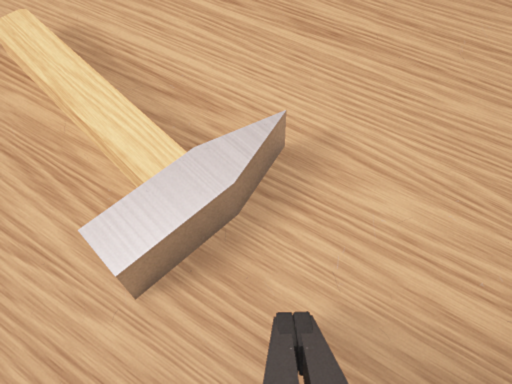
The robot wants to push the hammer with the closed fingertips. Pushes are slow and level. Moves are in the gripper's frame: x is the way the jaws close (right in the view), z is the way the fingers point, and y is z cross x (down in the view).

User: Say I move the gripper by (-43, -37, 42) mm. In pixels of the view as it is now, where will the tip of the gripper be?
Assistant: (186, 199)

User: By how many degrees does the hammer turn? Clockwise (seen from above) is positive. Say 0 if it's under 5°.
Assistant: 0
